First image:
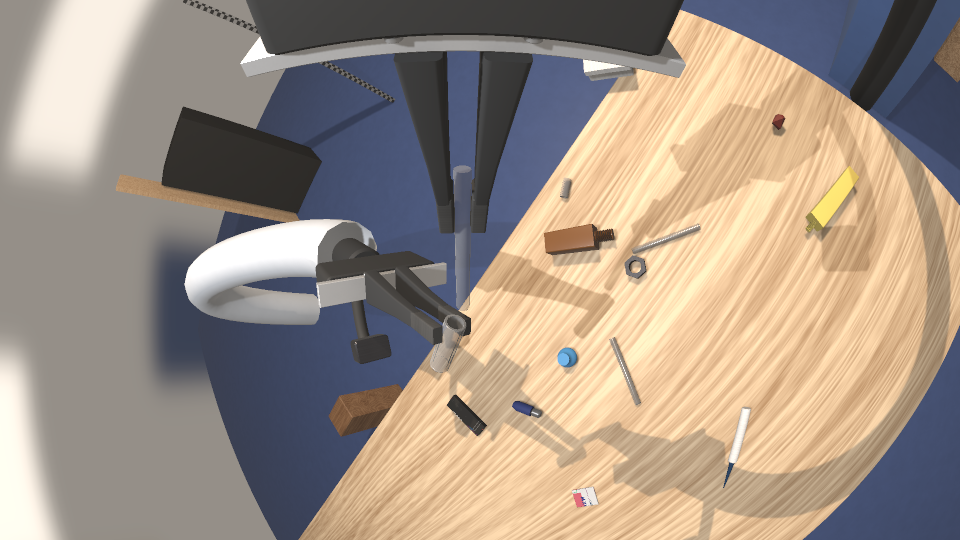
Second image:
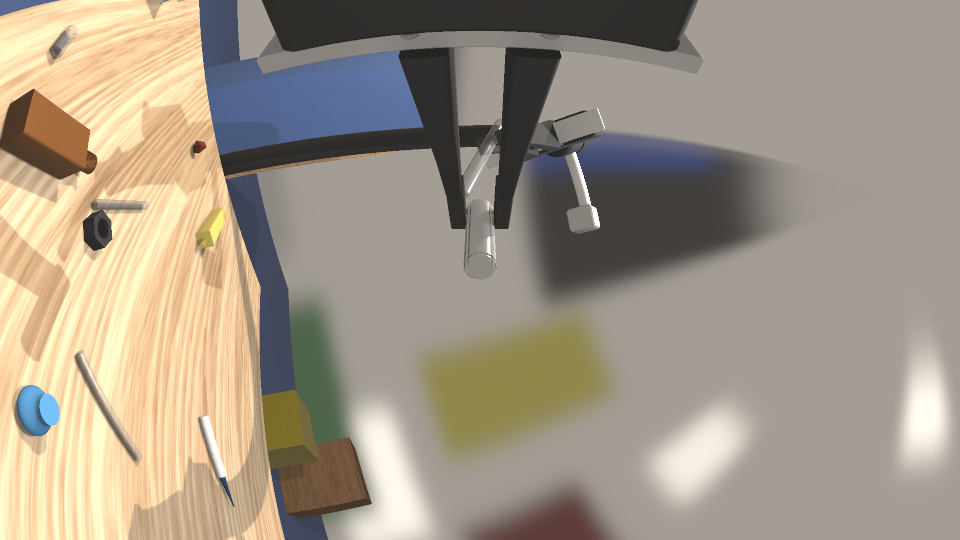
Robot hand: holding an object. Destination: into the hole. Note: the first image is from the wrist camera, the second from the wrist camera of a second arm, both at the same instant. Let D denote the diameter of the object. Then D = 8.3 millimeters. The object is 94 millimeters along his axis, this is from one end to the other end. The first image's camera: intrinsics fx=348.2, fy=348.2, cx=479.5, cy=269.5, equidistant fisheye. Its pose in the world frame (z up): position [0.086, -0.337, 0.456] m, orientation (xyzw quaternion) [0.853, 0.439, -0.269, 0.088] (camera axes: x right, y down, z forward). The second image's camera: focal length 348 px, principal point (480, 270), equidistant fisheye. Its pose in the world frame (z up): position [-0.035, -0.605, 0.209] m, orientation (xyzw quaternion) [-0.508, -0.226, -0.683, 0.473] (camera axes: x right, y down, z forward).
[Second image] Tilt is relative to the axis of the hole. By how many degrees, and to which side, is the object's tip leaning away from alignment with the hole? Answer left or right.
15 degrees, left
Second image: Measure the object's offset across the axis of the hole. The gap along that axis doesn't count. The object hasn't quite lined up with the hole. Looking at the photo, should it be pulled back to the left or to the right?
It should be pulled back to the right.
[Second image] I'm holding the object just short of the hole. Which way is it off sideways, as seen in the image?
Left.
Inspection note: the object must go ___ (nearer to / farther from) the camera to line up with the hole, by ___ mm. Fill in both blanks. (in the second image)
Farther from, 8 mm
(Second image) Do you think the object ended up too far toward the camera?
Yes
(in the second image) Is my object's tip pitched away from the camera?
Yes.
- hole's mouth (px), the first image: (455, 322)
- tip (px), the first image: (463, 306)
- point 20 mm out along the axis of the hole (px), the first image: (464, 299)
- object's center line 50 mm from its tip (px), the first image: (462, 244)
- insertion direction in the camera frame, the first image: [-0.30, 0.76, 0.58]
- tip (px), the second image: (461, 193)
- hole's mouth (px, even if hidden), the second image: (479, 209)
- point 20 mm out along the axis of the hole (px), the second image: (479, 191)
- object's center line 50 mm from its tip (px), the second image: (485, 150)
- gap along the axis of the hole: 3 mm
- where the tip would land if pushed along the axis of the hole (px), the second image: (461, 196)
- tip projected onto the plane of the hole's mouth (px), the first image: (462, 309)
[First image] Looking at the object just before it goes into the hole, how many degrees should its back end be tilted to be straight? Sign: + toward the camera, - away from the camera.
-8°
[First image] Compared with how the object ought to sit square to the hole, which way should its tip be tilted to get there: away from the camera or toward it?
Toward it
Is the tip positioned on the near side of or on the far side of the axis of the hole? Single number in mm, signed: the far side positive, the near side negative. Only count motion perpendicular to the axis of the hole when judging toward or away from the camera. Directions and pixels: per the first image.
13
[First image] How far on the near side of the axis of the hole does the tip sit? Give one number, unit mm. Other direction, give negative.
-13
